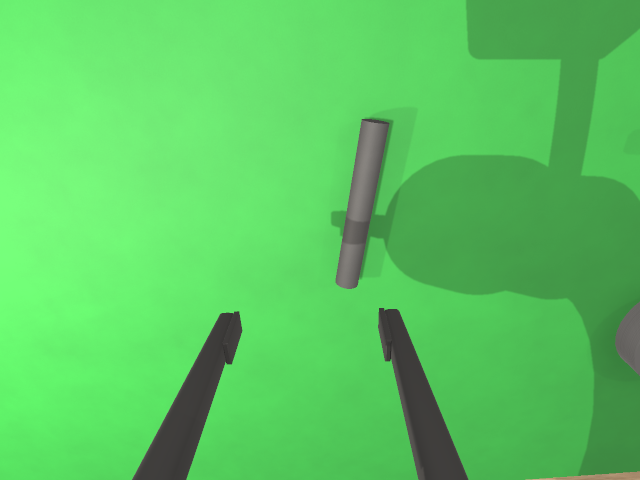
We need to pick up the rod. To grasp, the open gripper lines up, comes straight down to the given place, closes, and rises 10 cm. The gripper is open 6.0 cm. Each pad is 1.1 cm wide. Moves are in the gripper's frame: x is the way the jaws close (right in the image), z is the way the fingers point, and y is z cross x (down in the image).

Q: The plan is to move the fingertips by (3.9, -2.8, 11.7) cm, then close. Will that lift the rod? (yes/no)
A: no

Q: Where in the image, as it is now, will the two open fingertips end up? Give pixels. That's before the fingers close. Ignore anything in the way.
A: (327, 180) and (413, 177)
